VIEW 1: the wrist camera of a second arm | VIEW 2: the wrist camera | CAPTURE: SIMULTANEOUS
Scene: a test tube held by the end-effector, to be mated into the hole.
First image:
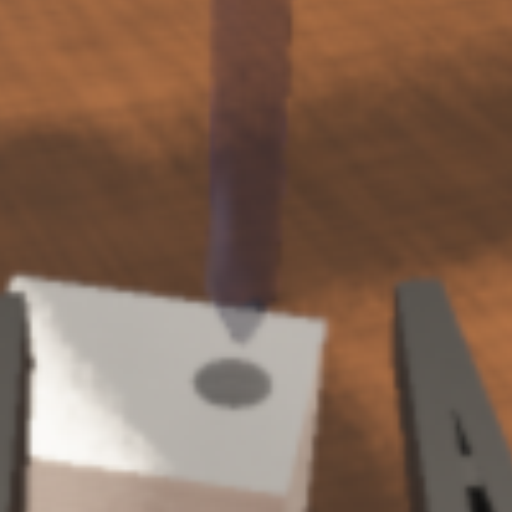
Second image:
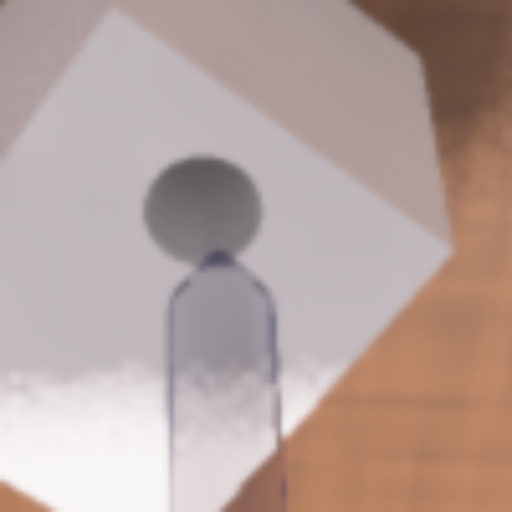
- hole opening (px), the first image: [232, 383]
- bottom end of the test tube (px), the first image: [241, 339]
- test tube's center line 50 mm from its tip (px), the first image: [251, 51]
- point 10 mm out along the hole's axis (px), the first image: [236, 333]
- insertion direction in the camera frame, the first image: [-0.05, 0.78, 0.63]
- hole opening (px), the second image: [203, 212]
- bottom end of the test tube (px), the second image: [219, 261]
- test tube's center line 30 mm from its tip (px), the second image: [225, 441]
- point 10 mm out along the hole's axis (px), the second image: [203, 262]
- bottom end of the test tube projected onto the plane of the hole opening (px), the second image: [218, 211]
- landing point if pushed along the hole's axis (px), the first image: [237, 388]
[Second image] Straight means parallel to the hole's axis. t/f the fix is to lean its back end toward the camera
true
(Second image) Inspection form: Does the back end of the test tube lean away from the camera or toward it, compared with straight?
The back end leans 2° away from the camera.
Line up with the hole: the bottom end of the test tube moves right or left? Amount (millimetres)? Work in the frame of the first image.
left, 0.8 mm
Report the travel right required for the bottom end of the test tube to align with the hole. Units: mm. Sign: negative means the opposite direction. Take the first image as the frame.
-0.8
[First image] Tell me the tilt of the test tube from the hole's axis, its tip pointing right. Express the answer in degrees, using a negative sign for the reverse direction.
+2
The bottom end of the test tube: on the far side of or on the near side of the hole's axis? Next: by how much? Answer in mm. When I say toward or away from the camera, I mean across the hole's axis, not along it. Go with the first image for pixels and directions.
near side, 1.4 mm
